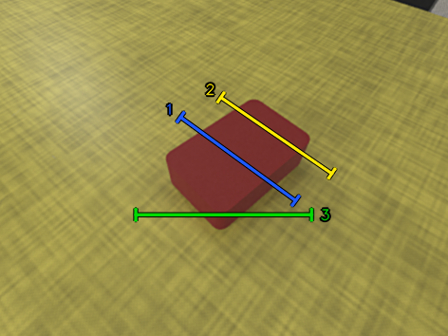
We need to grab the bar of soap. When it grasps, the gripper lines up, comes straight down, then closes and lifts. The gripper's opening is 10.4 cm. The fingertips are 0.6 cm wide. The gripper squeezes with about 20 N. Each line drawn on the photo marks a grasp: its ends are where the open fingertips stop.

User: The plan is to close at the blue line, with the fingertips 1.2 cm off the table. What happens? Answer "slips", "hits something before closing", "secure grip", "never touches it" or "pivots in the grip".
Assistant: secure grip
